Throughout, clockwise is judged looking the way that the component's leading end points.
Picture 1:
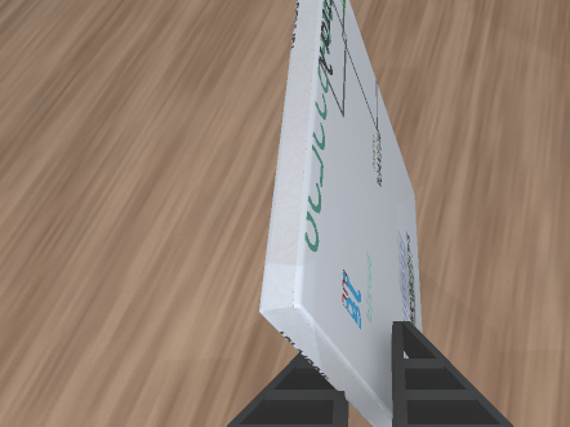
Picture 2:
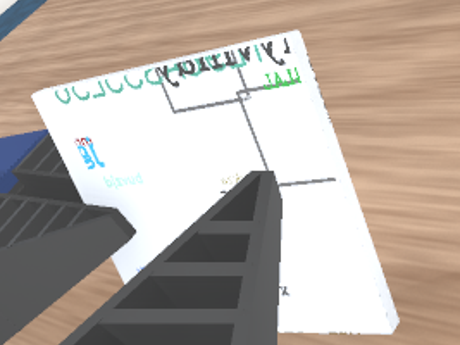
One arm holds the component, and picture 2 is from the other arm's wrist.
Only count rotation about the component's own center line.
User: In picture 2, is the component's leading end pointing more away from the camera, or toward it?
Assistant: toward
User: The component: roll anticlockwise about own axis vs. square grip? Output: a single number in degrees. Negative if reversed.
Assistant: 17.0
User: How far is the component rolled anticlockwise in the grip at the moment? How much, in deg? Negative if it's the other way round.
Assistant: 17.0
